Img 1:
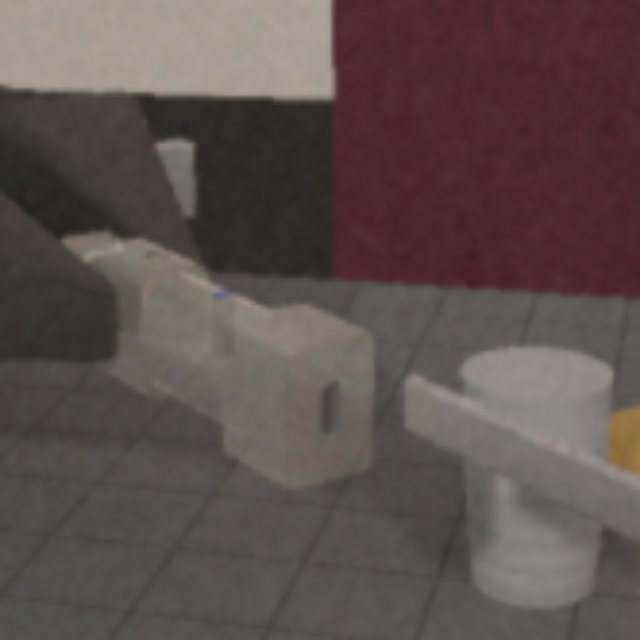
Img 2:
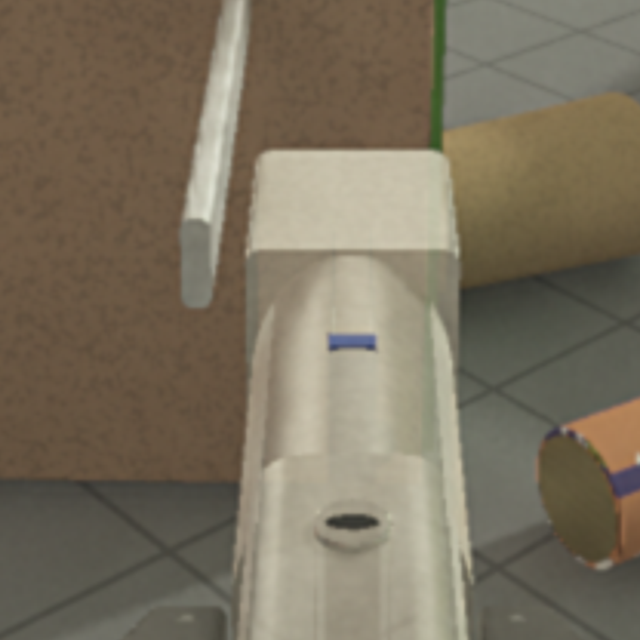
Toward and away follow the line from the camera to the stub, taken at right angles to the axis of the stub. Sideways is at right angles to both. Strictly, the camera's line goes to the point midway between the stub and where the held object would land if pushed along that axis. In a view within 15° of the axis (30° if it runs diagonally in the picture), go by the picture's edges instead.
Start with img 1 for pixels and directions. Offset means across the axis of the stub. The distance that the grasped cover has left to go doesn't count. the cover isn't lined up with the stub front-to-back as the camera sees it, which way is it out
forward, toward the camera
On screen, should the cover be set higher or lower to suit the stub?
higher
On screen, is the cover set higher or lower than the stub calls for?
lower
